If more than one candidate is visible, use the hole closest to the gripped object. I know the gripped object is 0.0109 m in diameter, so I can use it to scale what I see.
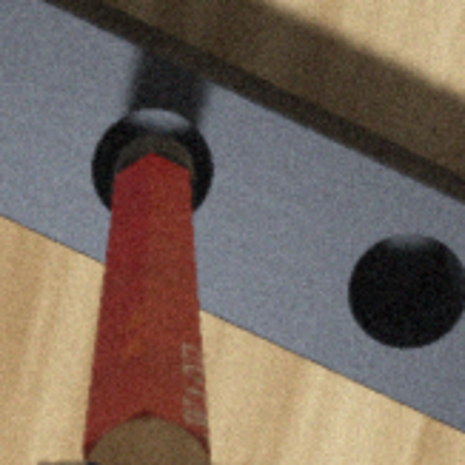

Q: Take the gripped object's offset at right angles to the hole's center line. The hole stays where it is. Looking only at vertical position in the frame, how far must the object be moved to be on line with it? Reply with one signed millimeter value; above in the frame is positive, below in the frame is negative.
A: -2 mm

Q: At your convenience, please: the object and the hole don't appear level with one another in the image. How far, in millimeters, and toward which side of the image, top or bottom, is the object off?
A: Toward the top, 2 mm
